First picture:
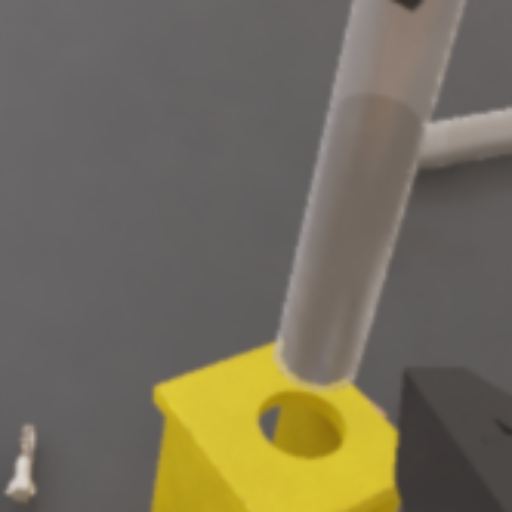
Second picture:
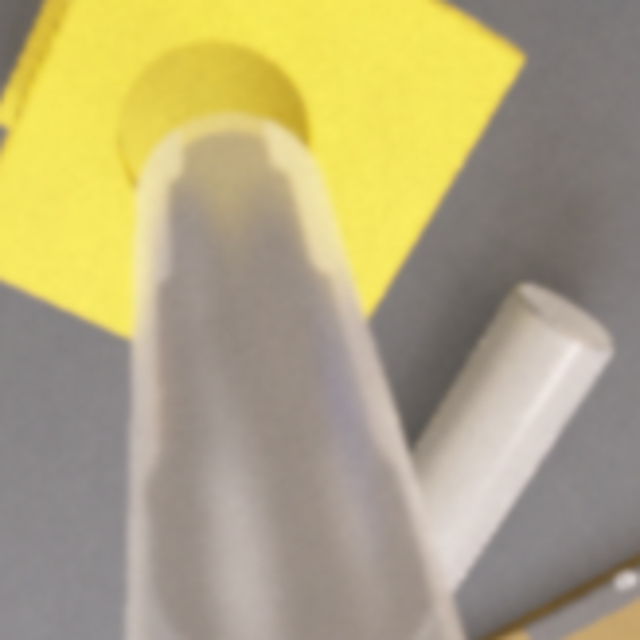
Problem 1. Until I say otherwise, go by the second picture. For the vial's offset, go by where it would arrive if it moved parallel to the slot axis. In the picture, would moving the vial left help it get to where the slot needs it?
Yes
